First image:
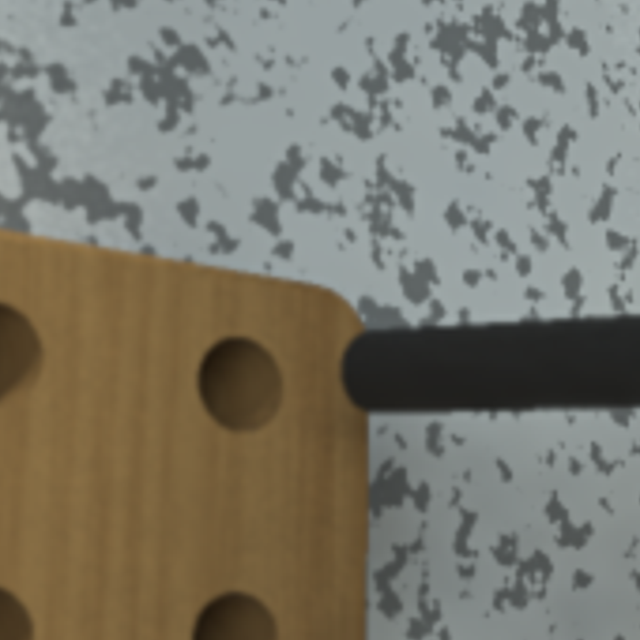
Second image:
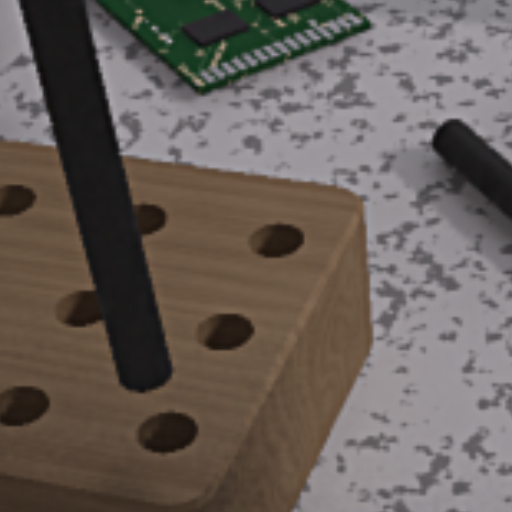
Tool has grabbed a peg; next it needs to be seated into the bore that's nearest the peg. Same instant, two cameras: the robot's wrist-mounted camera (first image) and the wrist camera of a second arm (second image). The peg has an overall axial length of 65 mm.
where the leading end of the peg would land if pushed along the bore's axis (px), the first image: [277, 387]
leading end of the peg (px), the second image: [146, 376]

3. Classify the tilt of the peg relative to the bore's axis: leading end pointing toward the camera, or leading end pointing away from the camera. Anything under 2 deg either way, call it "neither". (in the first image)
neither
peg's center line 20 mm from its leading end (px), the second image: [109, 228]
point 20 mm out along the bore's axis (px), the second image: [145, 296]
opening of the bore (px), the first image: [241, 384]

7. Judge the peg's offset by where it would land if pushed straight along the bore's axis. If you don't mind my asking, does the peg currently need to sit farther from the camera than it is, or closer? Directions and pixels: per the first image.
closer

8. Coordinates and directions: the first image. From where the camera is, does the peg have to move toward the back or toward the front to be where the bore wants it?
front
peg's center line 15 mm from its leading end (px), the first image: [515, 366]
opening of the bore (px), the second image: [167, 432]
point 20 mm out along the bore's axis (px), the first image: [421, 355]
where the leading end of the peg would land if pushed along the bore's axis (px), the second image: [158, 450]
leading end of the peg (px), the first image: [373, 372]

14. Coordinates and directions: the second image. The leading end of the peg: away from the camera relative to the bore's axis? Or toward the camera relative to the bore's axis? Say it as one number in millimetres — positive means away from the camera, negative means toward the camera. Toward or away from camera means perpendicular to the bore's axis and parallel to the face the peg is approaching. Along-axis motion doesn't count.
-3

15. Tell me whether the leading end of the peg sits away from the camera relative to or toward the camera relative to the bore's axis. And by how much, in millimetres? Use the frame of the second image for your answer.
3 mm toward
